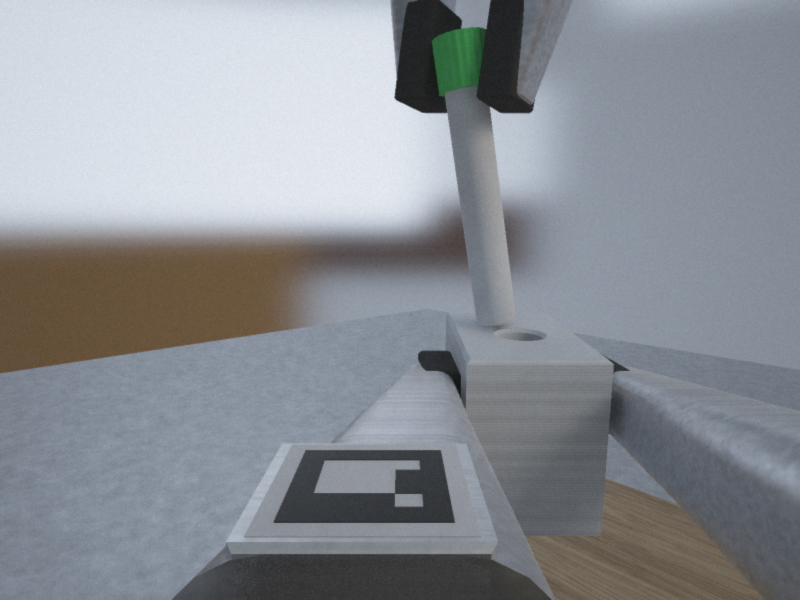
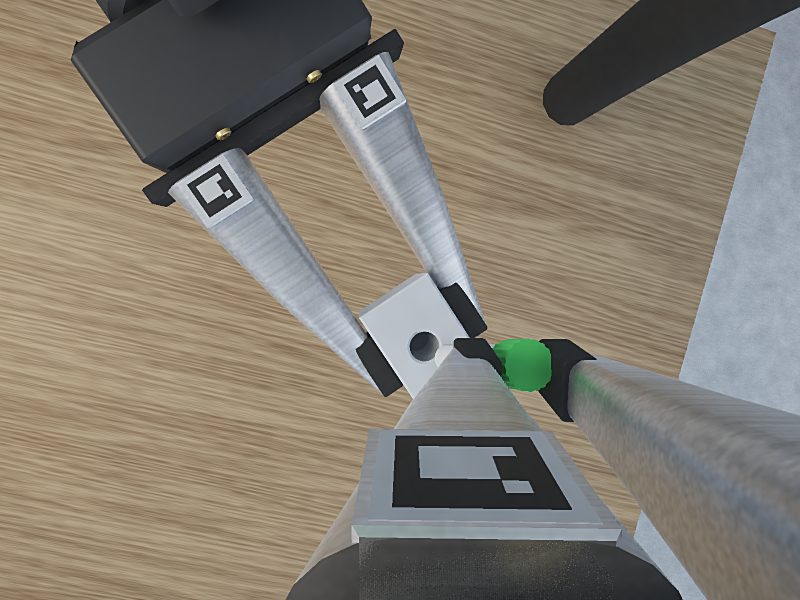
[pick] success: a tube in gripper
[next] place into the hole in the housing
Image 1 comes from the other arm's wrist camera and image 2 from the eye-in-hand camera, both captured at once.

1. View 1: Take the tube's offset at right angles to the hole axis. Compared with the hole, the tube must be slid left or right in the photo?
Right
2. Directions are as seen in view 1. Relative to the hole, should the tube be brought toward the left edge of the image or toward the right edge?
It should be brought toward the right edge.
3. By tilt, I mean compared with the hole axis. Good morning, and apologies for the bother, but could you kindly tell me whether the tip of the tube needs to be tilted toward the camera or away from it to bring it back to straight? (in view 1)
Toward
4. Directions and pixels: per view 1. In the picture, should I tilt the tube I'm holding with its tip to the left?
Yes
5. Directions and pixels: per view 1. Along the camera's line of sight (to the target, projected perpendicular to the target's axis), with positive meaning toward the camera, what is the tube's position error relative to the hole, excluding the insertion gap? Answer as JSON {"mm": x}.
{"mm": -6.2}
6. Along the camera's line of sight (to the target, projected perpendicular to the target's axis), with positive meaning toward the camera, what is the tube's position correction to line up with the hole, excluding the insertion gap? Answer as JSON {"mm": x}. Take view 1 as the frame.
{"mm": 6.2}
